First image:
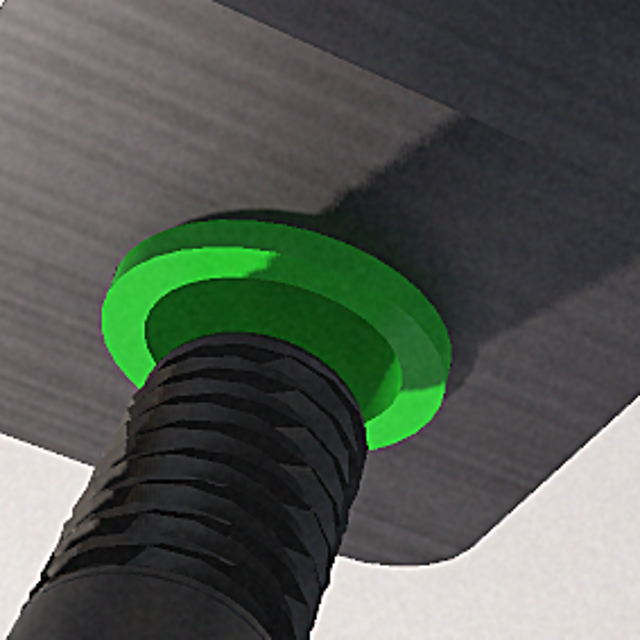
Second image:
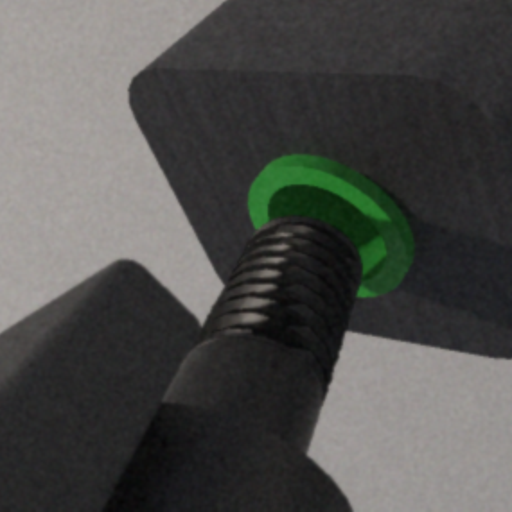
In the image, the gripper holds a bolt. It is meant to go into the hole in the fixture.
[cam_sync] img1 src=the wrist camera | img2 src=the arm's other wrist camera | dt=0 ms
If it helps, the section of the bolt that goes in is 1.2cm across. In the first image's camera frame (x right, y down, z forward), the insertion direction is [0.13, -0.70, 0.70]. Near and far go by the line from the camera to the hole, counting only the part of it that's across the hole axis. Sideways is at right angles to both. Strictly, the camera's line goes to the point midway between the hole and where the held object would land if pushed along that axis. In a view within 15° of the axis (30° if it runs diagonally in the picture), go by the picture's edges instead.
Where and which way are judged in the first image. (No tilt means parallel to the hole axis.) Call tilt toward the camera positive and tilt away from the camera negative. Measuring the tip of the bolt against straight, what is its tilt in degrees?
-18.3°
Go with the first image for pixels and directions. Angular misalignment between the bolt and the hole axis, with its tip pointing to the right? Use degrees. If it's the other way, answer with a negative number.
3.8
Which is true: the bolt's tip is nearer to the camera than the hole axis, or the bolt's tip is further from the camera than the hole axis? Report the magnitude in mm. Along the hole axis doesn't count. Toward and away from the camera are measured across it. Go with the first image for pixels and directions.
further, 0.3 mm
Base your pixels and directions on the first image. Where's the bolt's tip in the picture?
(254, 422)
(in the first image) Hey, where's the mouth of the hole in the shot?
(273, 358)
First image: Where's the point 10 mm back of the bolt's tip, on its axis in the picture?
(195, 565)
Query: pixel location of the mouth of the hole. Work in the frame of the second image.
(325, 234)
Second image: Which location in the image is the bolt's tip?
(305, 261)
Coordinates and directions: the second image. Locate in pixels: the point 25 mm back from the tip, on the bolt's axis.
(210, 486)
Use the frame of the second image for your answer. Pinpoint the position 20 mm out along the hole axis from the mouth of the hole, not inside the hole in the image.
(208, 403)
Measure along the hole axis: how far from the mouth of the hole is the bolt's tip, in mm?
3.7 mm
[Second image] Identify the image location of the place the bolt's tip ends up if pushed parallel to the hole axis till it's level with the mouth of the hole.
(323, 235)
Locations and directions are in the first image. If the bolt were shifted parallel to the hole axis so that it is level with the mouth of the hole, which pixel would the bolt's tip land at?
(273, 361)
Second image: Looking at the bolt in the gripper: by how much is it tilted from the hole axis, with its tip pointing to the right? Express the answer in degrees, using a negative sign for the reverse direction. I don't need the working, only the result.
-8.1
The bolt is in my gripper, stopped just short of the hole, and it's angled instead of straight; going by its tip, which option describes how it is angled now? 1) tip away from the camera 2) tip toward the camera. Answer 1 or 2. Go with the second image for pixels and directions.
1
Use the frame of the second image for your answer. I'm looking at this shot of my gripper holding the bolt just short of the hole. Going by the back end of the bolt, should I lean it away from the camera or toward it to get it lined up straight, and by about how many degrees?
Away from the camera, 16.9°
